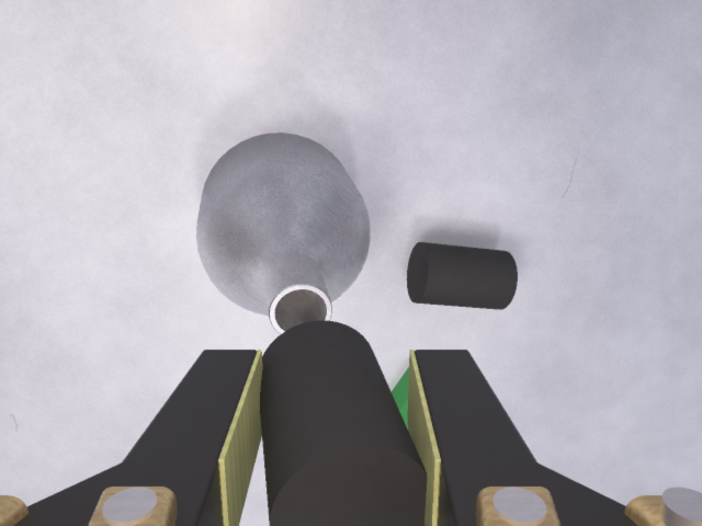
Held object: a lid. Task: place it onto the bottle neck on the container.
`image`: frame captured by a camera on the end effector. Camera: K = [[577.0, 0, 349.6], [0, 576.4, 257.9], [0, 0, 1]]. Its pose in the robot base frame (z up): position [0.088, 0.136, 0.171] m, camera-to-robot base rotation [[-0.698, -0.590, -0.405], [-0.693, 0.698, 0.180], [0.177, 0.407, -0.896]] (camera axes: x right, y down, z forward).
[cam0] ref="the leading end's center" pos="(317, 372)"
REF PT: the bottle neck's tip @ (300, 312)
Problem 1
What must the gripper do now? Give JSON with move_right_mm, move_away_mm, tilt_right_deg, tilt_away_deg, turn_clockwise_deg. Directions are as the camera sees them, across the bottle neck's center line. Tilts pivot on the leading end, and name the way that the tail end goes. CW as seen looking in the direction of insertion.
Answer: {"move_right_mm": -0.7, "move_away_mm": 3.1, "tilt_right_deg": -1, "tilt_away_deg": 2, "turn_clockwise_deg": 0}
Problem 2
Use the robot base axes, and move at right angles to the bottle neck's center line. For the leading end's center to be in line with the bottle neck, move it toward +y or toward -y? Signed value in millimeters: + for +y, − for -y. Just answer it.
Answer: 2.5
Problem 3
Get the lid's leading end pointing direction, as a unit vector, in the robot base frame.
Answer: [-0.01, 0.04, -1.00]
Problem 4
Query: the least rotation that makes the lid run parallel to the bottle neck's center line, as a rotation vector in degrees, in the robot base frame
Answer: [-2, -1, 0]
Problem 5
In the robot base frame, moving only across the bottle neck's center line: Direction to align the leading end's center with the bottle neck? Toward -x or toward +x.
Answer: -x
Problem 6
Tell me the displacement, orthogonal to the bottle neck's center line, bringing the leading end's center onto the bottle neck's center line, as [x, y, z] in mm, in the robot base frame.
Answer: [-2.1, 2.5, 0.0]
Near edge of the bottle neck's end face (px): (295, 284)
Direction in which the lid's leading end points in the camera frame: [-0.19, -0.37, 0.91]
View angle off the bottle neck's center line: 30.0 deg
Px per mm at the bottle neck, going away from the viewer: 4.2
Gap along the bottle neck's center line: 26.0 mm
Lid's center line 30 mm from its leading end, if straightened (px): (349, 518)
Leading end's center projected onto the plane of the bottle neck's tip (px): (301, 299)
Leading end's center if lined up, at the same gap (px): (316, 388)
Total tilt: 2.2 deg
